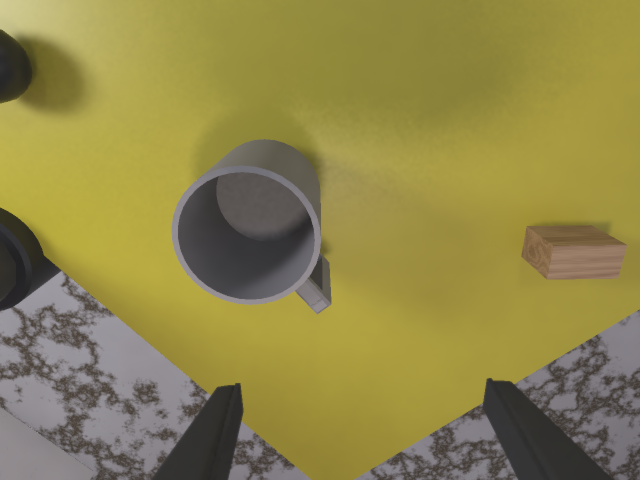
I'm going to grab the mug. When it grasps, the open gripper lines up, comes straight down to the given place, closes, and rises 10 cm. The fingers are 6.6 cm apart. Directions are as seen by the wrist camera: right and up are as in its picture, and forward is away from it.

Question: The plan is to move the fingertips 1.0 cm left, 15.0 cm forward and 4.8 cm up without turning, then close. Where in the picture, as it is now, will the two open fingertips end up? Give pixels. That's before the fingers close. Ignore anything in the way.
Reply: [270, 232] and [374, 230]

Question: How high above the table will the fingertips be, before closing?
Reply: 6.8 cm

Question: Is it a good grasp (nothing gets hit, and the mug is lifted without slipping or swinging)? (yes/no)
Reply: yes
